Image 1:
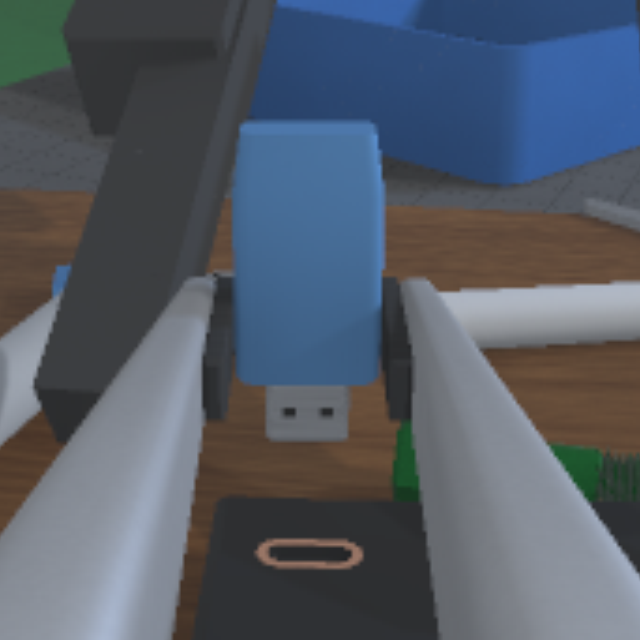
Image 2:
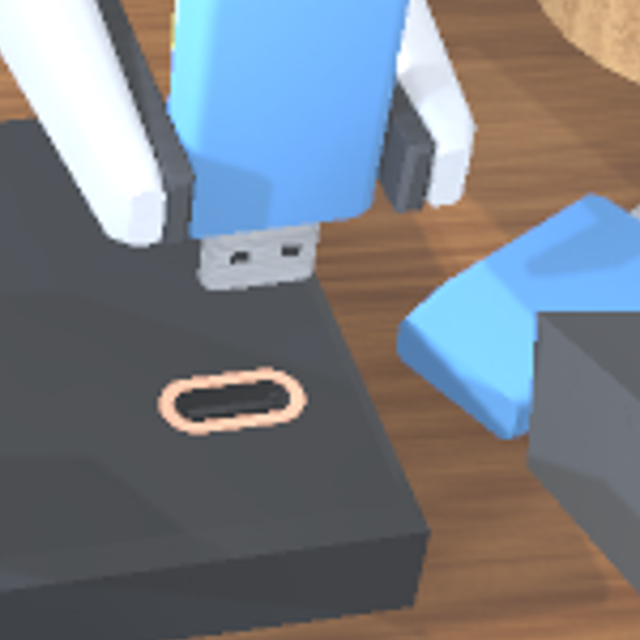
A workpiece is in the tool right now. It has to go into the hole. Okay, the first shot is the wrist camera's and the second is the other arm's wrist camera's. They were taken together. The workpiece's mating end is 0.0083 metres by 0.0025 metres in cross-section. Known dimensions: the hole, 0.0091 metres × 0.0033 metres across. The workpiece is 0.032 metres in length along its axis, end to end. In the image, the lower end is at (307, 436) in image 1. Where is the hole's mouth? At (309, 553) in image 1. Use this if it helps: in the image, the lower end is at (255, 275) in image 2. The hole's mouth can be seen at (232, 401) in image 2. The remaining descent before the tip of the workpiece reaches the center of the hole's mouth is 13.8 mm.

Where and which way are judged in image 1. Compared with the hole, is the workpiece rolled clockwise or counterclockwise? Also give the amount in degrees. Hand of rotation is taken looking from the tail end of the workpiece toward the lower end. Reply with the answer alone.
Counterclockwise, 2°
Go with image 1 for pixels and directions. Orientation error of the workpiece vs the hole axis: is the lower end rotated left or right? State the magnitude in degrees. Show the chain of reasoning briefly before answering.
Lower end at (307, 436)
30 mm back along its center line: (308, 147)
If it were straight, that would be at (311, 149)
The difference has a component of 3.8 px left
At about 10.8 px/mm, that's 3.8 / 10.8 = 0.4 mm
Its tail end leans asin(0.4 / 30) = 1° that way, so its lower end points right
So: Right, 1°
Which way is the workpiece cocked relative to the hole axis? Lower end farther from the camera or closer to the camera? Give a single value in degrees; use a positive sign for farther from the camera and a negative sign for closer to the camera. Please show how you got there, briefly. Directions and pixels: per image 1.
If it were straight, the workpiece would be seen about 62° from end-on
It's seen about 62° from end-on
Its tail end leans 62 - 62 = 0°
So: 0
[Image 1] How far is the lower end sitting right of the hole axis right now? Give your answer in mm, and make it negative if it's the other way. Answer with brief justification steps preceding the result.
Lower end at (307, 436), hole at (309, 553)
Gap along the axis ≈ 13.8 mm
Pushed straight in, it lands at (305, 550)
Its miss has a component of 4.6 px left
Scale that way ≈ 9.47 px/mm
Offset = 4.6 / 9.47 = 0.5 mm
So: -0.5
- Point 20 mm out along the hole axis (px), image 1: (313, 384)
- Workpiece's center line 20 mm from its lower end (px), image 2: (285, 55)
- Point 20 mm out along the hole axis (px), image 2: (253, 206)
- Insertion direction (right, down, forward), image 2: [0.03, 0.79, 0.61]
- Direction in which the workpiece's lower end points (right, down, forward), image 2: [0.02, 0.79, 0.62]
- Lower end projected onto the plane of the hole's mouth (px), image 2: (240, 405)
